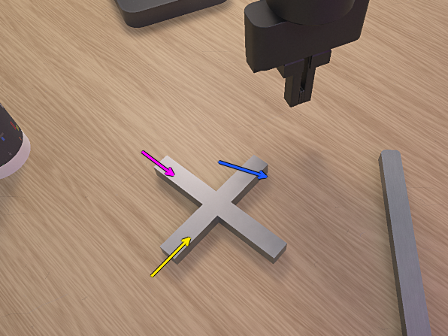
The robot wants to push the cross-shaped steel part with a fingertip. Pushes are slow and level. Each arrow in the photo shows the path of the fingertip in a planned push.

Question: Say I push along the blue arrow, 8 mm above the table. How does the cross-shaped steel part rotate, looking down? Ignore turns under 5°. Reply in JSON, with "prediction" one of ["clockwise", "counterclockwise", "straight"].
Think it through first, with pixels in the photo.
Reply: The push goes from [219, 162] to [265, 176].
In the photo, it goes mostly right.
The center of mass is at [217, 206].
The push's line passes above the center of mass.
Pushing right, above the center of mass, turns it clockwise.
Answer: {"prediction": "clockwise"}
